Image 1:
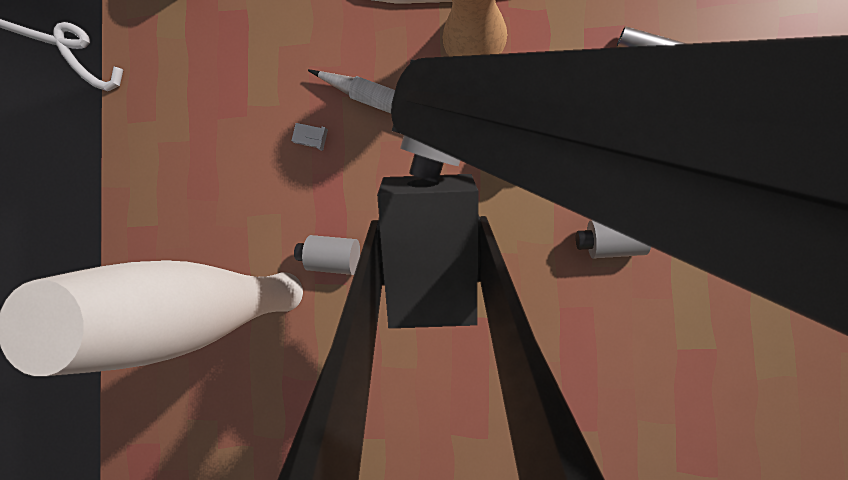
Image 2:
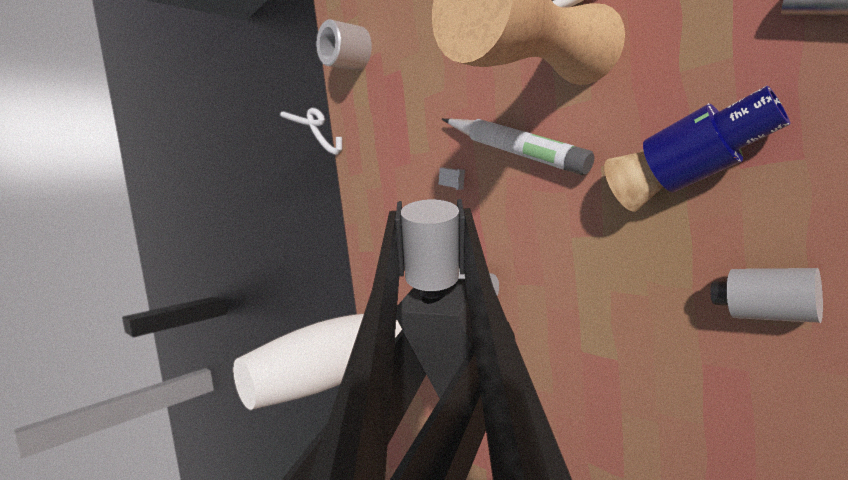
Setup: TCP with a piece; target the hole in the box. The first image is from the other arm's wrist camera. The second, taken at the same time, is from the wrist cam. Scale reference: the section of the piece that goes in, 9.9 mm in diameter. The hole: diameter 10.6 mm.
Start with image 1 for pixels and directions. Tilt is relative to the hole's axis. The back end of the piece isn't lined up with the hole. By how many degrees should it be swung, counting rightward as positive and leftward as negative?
-19°
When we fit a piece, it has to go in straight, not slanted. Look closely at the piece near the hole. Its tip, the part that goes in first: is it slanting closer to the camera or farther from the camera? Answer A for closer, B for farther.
A
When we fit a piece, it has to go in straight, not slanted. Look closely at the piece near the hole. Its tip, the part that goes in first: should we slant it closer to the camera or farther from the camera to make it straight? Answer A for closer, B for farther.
B
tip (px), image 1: (423, 177)
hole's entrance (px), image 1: (423, 183)
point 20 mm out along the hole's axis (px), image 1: (420, 120)
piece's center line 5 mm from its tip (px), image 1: (427, 162)
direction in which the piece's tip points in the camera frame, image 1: [-0.29, 0.93, 0.22]
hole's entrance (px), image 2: (434, 294)
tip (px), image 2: (432, 291)
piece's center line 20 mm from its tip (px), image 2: (430, 244)
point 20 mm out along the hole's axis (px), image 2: (413, 250)
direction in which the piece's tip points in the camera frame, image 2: [0.03, 0.87, 0.49]
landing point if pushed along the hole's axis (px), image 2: (434, 295)
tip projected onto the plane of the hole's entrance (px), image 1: (423, 183)
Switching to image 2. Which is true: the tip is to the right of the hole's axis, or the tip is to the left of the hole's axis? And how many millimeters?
0.2 mm left
